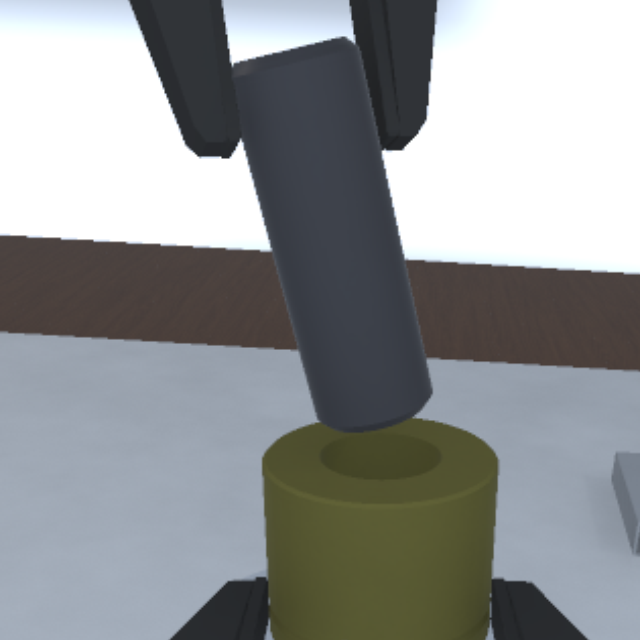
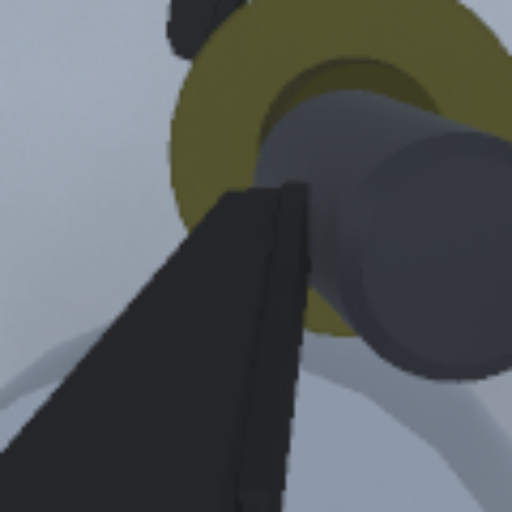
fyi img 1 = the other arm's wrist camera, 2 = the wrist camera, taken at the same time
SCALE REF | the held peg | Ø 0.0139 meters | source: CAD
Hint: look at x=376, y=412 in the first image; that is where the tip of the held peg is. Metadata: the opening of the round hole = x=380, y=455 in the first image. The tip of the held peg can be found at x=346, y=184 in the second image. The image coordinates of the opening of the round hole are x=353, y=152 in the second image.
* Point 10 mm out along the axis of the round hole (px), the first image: x=381, y=373
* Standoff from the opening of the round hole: 4.5 mm
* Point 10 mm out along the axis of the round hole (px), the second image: x=346, y=154
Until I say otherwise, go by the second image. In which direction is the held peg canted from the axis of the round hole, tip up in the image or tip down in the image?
Up
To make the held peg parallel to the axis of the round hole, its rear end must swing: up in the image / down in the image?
Up
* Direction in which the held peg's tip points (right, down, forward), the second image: [-0.22, -0.06, 0.97]
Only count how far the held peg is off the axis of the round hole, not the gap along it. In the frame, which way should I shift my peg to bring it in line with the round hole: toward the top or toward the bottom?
top
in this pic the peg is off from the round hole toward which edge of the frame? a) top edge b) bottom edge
b
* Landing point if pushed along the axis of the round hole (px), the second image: x=349, y=182
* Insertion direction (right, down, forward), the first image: [-0.01, 0.90, 0.43]
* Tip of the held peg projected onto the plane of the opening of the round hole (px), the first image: x=376, y=448
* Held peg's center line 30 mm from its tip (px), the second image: x=429, y=237
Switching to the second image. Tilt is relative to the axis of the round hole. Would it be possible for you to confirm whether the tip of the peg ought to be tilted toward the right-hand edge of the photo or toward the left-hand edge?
It ought to be tilted toward the right-hand edge.
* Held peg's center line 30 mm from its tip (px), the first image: x=312, y=148
